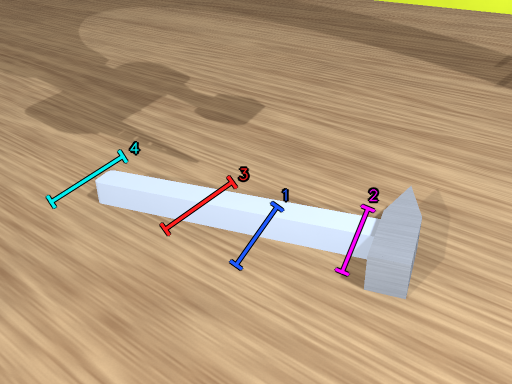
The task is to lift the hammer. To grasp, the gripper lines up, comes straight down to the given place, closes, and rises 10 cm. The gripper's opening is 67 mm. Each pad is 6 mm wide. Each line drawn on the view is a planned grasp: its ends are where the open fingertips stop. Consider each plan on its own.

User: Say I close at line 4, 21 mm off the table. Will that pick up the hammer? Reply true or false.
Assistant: false

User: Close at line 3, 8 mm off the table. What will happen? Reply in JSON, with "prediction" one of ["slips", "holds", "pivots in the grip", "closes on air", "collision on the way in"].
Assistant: {"prediction": "pivots in the grip"}
